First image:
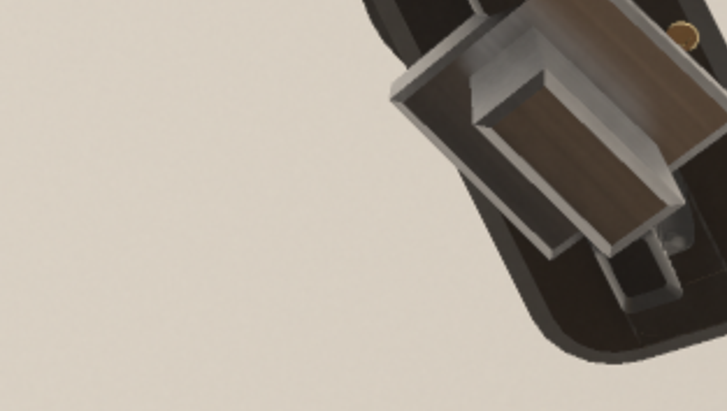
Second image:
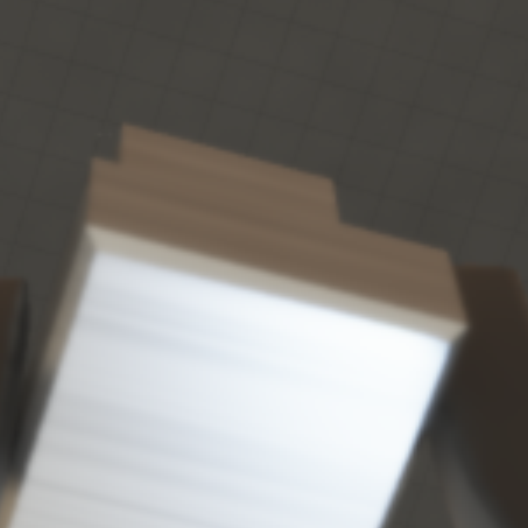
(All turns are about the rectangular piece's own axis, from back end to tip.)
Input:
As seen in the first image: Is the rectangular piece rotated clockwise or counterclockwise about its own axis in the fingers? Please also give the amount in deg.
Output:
18 degrees counterclockwise
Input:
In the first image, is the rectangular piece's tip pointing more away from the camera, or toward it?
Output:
Toward
